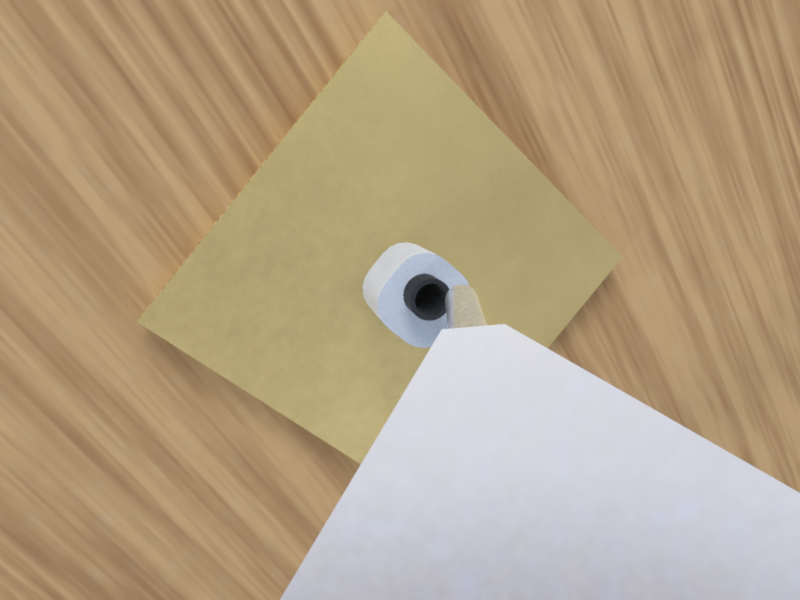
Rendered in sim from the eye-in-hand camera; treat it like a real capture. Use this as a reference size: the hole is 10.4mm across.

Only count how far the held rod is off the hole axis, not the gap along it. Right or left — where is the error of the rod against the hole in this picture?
Right
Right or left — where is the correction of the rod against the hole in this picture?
Left
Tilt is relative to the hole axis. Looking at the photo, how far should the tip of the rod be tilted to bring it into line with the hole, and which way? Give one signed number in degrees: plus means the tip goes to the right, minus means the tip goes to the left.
-18°
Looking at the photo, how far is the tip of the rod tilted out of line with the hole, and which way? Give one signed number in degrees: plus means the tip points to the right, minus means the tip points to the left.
18°
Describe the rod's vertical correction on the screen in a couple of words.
Move it down
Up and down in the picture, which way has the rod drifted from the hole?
Up
